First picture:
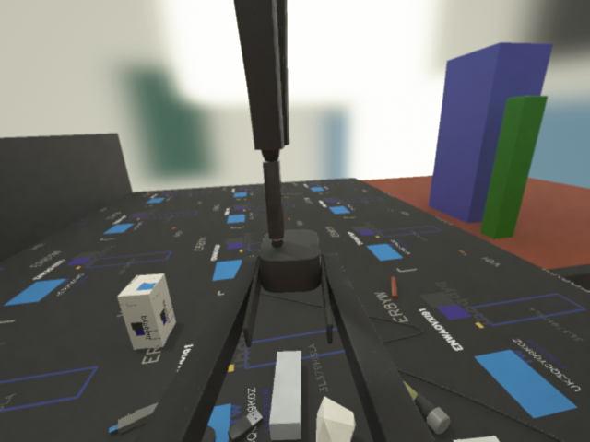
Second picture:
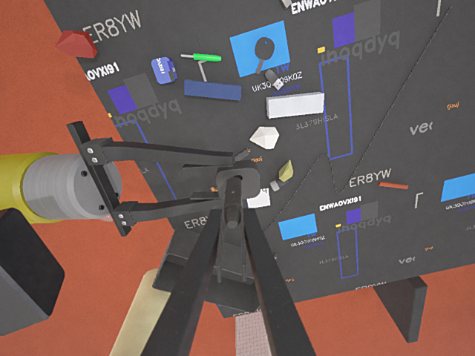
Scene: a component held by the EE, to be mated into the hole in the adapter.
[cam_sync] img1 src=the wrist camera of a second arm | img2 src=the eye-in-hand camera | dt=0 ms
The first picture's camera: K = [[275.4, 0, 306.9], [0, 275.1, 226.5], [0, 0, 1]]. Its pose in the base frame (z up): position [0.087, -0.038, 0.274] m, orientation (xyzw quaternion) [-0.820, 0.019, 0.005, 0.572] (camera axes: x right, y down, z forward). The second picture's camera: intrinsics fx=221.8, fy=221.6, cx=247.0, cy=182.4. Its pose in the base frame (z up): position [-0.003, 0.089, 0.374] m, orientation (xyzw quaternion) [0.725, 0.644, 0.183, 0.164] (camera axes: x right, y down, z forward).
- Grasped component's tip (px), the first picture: (277, 244)
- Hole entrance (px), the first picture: (277, 242)
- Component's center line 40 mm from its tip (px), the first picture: (271, 156)
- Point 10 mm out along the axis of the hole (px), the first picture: (275, 223)
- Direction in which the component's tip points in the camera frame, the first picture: [0.03, 0.93, 0.36]
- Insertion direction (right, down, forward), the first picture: [0.03, 0.93, 0.36]
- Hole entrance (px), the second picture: (237, 178)
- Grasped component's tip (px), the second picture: (234, 179)
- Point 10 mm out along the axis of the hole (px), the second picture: (237, 184)
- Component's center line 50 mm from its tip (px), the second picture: (232, 220)
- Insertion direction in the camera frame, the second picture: [-0.04, -0.48, 0.88]
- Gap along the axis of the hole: 0.4 mm
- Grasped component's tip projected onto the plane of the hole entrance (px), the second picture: (234, 179)
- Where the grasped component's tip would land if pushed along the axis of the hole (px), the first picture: (277, 245)
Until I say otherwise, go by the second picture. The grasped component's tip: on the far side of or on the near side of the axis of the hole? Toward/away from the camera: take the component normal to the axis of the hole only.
Far side
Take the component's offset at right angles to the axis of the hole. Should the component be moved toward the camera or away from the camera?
toward the camera
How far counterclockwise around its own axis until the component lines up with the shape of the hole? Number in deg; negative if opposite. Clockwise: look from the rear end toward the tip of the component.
0.0
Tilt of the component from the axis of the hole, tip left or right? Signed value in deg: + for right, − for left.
0.0
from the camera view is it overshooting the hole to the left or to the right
to the left
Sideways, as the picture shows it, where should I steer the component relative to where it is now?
Further right
